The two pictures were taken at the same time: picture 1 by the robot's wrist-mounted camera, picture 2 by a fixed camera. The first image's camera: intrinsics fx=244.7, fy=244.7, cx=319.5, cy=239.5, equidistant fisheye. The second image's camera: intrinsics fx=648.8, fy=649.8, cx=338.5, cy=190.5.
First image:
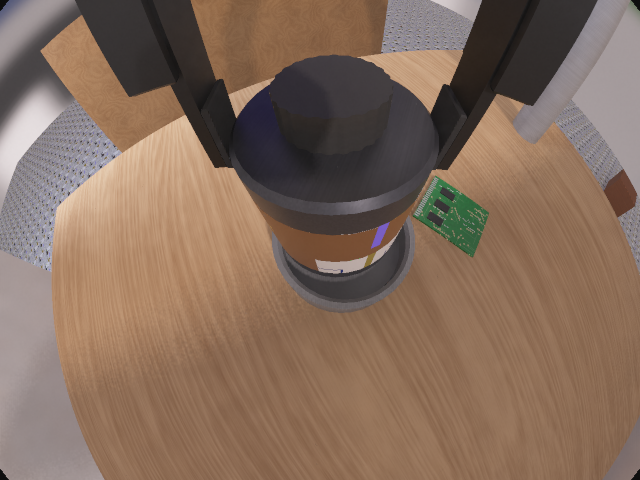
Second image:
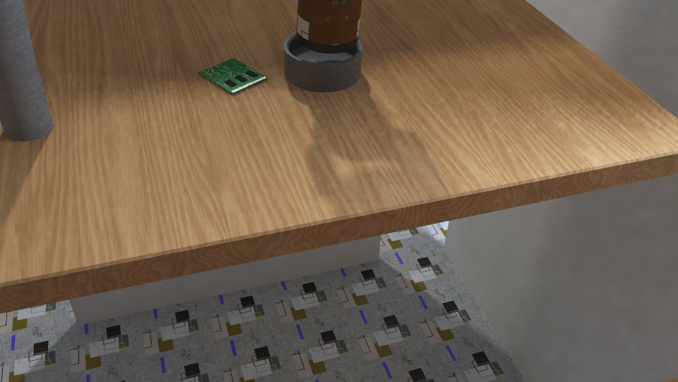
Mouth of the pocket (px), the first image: [344, 234]
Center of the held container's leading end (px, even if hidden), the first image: [336, 219]
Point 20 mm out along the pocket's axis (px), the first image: [347, 218]
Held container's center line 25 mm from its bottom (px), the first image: [335, 194]
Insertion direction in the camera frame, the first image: [0.03, 0.35, 0.93]
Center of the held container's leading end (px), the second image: [327, 39]
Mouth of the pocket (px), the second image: [323, 45]
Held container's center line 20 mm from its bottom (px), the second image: [328, 21]
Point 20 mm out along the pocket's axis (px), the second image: [323, 27]
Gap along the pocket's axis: 10 mm
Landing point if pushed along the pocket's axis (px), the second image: [326, 47]
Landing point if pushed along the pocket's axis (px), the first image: [336, 226]
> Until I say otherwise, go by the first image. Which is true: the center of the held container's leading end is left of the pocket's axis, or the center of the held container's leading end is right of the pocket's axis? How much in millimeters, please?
5 mm left
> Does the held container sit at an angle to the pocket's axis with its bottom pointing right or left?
Right
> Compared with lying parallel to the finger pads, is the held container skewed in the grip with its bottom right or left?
Right
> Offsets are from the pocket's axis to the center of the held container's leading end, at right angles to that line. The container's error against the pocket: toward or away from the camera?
Away
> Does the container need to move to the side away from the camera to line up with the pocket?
No
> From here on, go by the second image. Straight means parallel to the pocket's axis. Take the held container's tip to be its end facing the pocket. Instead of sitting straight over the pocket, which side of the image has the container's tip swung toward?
Left
